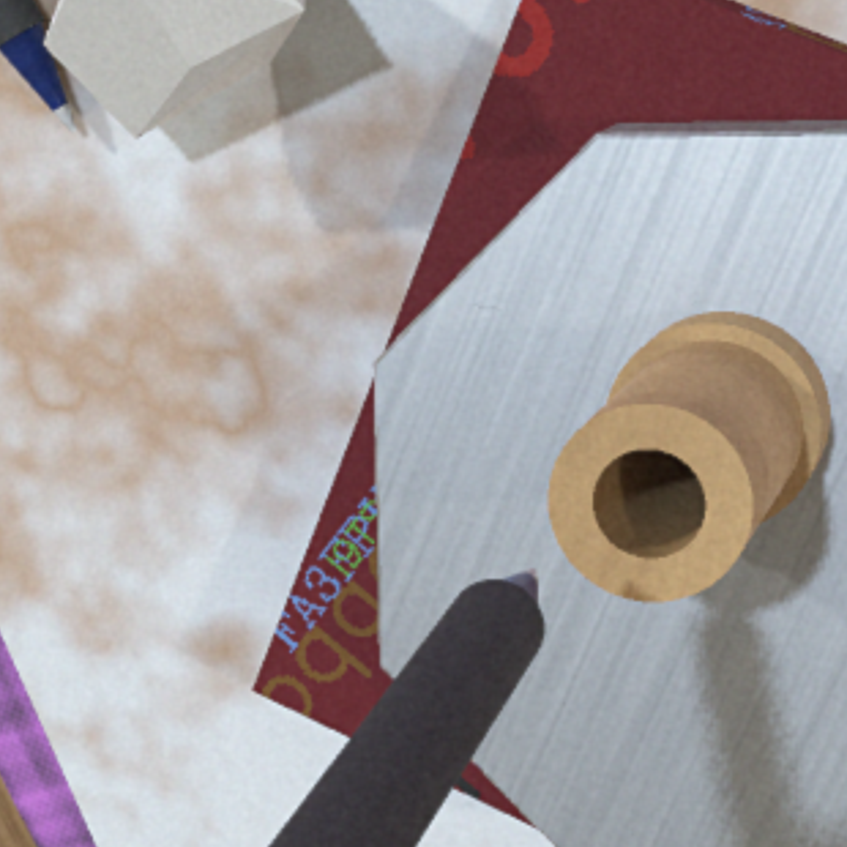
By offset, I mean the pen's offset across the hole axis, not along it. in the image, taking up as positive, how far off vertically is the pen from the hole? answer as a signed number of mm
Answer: +2 mm

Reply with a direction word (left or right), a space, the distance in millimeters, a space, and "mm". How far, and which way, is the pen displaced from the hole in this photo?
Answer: left 4 mm

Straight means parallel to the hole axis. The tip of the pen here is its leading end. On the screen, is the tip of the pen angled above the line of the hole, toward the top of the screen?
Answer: Yes

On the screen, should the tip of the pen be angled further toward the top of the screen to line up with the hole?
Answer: No
